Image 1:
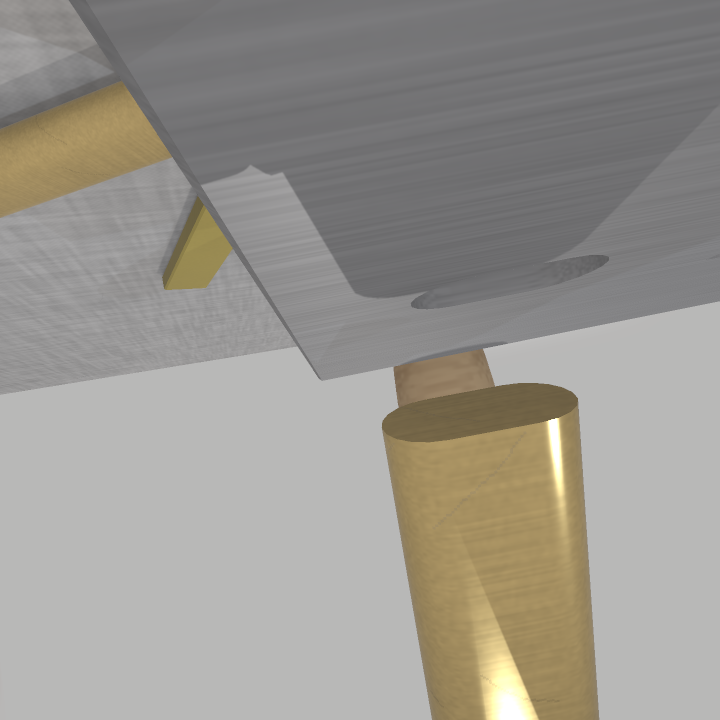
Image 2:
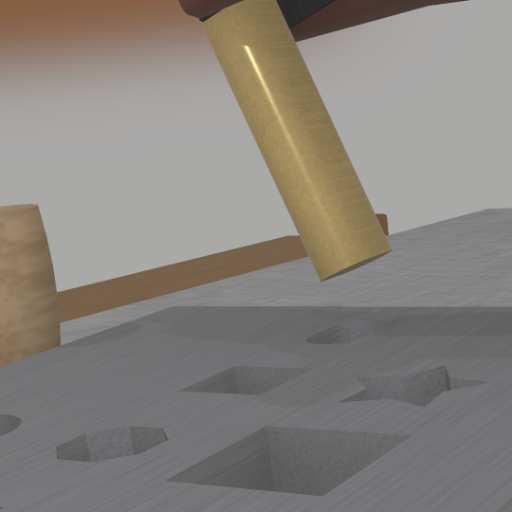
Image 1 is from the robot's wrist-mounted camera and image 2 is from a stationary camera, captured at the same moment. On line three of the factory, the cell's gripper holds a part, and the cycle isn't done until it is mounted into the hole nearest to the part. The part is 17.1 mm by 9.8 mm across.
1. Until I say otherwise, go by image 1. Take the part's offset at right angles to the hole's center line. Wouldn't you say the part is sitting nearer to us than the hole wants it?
Yes
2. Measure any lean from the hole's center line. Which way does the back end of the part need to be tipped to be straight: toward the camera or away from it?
The back end needs to be tipped toward the camera.
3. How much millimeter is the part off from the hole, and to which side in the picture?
5.0 mm to the left
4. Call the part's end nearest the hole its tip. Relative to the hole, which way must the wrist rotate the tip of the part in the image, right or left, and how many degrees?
Left, 6.6 degrees
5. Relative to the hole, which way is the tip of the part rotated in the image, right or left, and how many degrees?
Right, 6.6 degrees
